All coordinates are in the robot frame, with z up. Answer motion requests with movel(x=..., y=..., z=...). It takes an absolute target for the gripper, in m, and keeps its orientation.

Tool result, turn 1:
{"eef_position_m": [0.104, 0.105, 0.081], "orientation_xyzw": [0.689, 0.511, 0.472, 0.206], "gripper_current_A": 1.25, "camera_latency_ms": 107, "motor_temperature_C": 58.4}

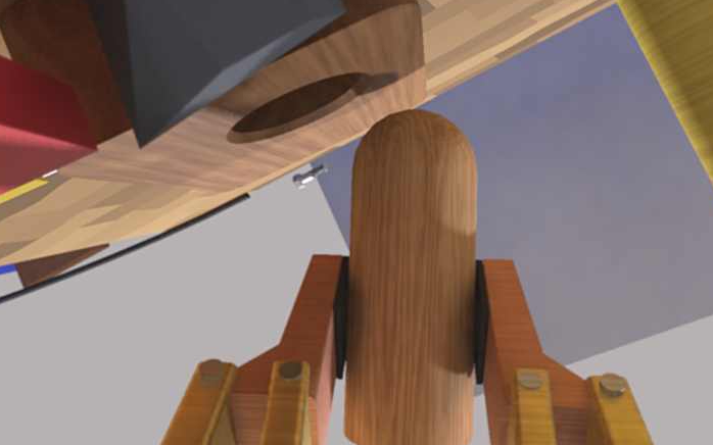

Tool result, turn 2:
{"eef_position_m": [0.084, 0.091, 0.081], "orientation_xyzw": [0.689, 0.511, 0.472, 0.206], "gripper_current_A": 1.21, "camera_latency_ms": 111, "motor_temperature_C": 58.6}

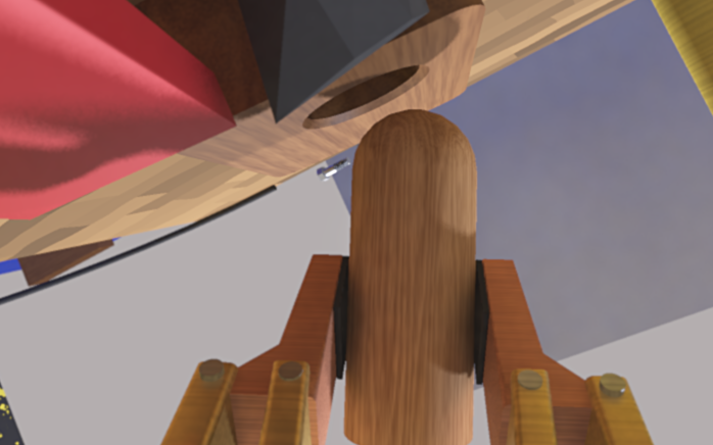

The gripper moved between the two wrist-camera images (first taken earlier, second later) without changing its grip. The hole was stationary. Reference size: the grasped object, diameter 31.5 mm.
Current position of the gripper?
[0.084, 0.091, 0.081]
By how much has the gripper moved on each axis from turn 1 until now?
[-0.020, -0.014, 0.000]
